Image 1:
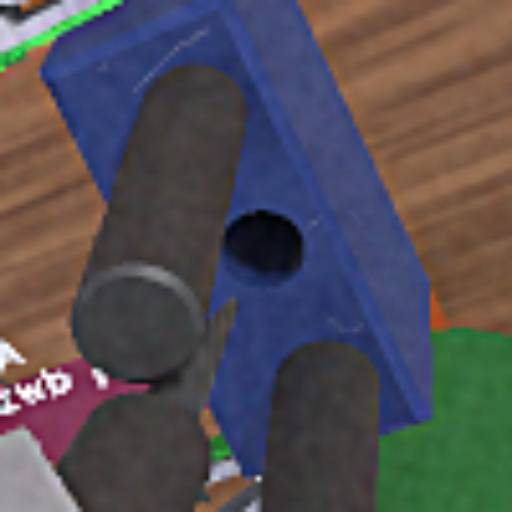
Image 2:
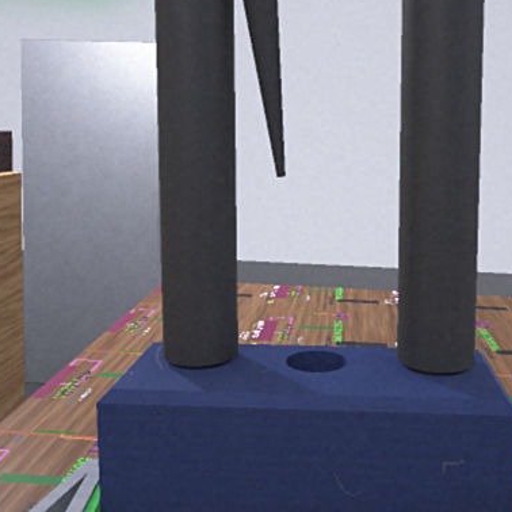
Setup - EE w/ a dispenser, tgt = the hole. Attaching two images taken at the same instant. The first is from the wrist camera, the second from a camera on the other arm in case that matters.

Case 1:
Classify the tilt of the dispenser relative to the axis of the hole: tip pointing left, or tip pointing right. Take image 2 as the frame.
Right

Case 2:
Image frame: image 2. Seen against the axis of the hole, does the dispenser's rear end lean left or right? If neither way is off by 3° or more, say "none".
Left

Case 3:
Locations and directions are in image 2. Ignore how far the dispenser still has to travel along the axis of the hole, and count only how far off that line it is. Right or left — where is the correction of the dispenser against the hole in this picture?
Right

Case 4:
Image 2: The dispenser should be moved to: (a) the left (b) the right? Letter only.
b

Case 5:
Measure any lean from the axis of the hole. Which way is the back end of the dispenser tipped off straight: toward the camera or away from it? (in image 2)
The back end is tipped toward the camera.

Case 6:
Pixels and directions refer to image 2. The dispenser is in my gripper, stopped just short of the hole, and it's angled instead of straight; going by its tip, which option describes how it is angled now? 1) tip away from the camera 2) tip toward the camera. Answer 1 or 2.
1

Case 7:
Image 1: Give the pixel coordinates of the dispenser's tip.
(232, 304)

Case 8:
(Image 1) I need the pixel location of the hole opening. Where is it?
(261, 249)

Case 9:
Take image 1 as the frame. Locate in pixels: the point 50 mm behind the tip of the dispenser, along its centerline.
(137, 467)

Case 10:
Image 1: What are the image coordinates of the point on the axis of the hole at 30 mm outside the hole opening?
(247, 339)

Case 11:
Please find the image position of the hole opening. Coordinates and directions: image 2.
(316, 360)

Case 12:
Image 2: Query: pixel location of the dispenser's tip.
(281, 176)

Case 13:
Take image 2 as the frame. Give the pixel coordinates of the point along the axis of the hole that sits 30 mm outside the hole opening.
(316, 199)

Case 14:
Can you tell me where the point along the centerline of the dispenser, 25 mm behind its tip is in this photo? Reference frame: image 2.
(264, 36)

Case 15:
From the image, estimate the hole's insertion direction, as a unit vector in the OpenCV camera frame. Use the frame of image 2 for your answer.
[0.00, 0.99, 0.10]

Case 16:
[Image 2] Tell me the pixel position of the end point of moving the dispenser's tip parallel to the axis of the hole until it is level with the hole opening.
(282, 357)

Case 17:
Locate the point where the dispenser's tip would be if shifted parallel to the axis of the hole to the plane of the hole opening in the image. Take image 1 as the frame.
(250, 205)
